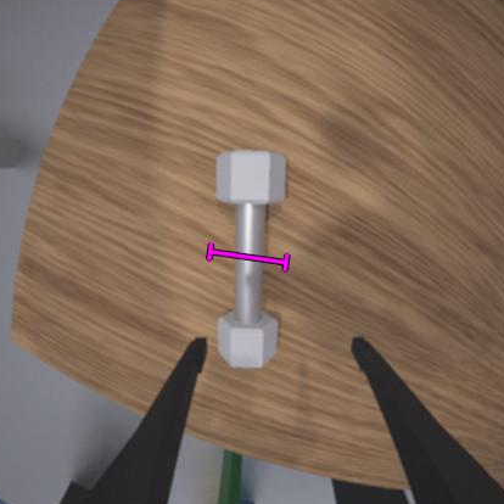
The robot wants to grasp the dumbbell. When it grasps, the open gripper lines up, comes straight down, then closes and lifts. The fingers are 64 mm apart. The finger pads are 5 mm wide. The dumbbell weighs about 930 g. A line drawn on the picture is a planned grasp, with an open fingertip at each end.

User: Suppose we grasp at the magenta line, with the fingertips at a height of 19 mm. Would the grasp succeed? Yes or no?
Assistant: Yes
